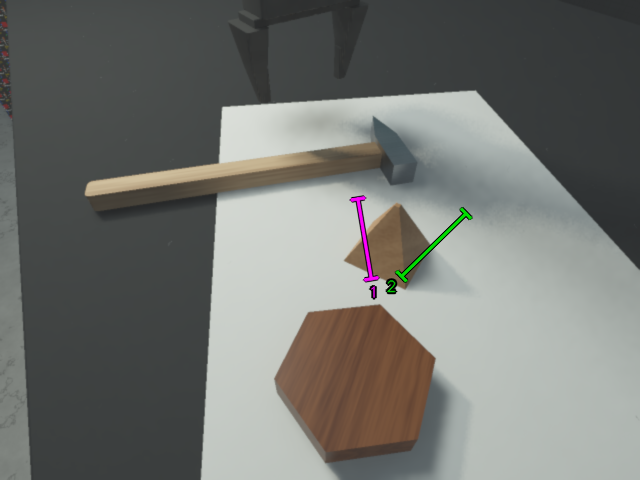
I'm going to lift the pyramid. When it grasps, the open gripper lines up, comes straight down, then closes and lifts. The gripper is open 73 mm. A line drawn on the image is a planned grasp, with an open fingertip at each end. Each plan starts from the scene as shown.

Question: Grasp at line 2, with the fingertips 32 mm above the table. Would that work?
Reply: No

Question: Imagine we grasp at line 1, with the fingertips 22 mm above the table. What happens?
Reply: It slips out as the fingers close.
